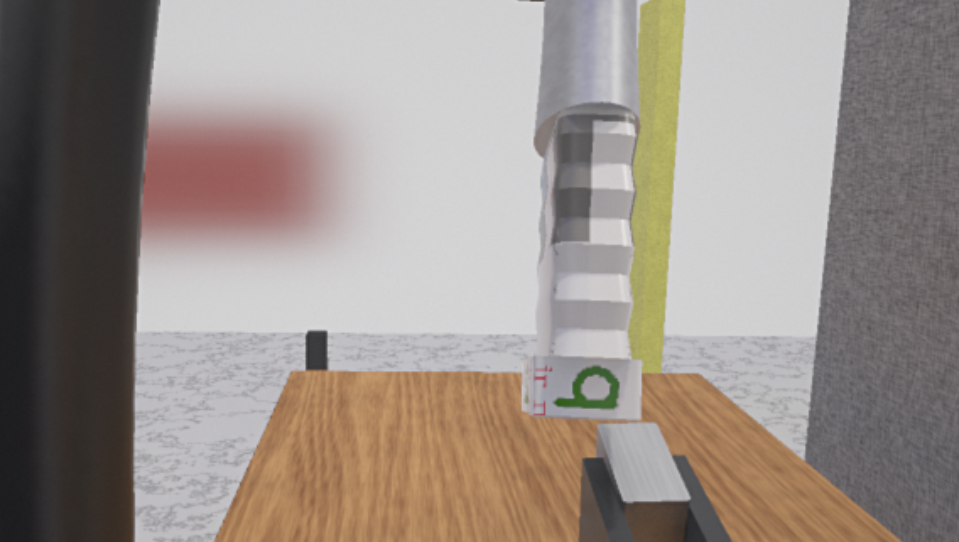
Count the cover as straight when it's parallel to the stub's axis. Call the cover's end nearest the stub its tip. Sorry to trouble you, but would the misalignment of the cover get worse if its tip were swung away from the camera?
No

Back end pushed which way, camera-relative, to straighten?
Toward the camera.

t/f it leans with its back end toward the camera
false

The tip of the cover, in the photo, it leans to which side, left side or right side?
right

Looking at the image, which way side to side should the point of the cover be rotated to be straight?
Left

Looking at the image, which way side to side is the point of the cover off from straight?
Right

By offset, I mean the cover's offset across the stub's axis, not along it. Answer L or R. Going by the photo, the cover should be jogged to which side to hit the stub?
R

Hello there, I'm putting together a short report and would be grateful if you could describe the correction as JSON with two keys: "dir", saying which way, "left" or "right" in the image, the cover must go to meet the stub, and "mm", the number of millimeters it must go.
{"dir": "right", "mm": 10.4}

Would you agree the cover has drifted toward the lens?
Yes

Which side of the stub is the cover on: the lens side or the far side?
the lens side
